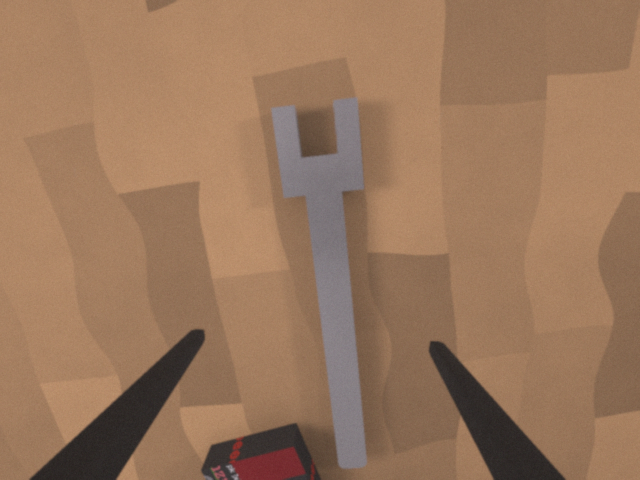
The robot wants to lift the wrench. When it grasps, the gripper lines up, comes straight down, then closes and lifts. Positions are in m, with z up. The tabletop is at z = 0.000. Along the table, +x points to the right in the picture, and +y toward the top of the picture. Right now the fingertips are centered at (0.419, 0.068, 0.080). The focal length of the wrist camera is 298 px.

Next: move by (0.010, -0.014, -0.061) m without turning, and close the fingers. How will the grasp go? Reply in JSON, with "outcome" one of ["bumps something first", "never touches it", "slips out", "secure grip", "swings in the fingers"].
{"outcome": "never touches it"}

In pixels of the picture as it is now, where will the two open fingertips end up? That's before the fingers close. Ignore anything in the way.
(265, 297) and (408, 305)

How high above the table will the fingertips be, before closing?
0.019 m
